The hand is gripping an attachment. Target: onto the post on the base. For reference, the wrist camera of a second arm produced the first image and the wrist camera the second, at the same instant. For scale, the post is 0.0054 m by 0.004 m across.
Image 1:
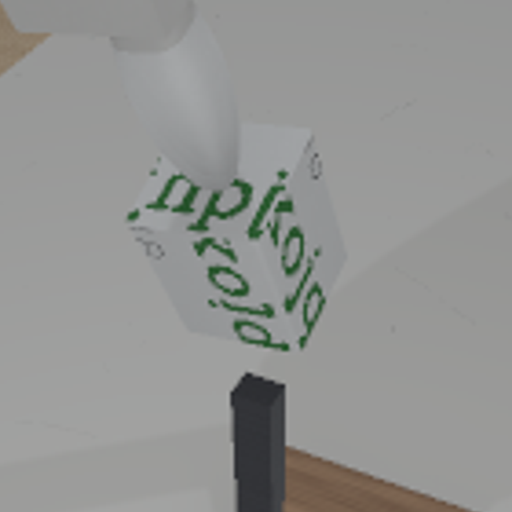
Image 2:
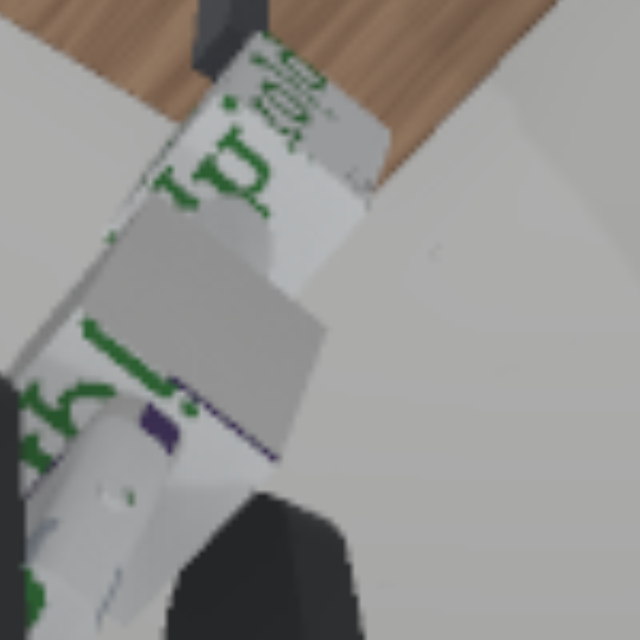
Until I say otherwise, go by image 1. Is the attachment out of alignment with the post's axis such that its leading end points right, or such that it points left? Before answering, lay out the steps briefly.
Leading end at (265, 293)
30 mm back along its center line: (170, 65)
If it were straight, that would be at (263, 12)
The difference has a component of 93.0 px left
At about 11.52 px/mm, that's 93.0 / 11.52 = 8.1 mm
Its rear end leans asin(8.1 / 30) = 16° that way, so its leading end points right
=> right

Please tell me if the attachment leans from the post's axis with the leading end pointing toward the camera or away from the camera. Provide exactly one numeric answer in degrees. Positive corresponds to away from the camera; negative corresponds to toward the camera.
10

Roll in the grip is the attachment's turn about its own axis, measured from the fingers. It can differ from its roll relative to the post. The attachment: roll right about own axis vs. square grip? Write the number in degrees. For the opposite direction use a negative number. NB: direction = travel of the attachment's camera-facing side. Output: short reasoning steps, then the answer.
Across its leading end, its midline runs from (208, 283) to (326, 303)
Square in the fingers, that would run from (207, 285) to (327, 301)
So it's rolled about 3° left
=> -3

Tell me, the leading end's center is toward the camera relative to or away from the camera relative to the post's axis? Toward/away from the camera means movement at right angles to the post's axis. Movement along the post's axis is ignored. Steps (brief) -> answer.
Image 1: leading end at (265, 293), post at (258, 389)
Image 2: leading end at (271, 149), post at (228, 58)
Let g be the gap along the axis, d the offset away from image 1's camera, and s the offset to the right in image 1
s ≈ 1.0 mm
In image 1 it looks 10.6 mm out along the axis: 0.72 g + 0.7 d = 10.6
In image 2 it looks 4.2 mm across the axis (right is positive): 1.0 d - 0.07 s = 4.2
Solving: g = 10.6 mm, d = 4.3 mm
=> away
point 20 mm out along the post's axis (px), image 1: (255, 246)
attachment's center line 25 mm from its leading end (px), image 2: (214, 260)
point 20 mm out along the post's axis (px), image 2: (214, 201)
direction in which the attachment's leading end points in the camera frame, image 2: [0.23, -0.30, 0.92]
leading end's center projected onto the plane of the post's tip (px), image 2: (276, 76)
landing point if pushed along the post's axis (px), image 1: (266, 364)
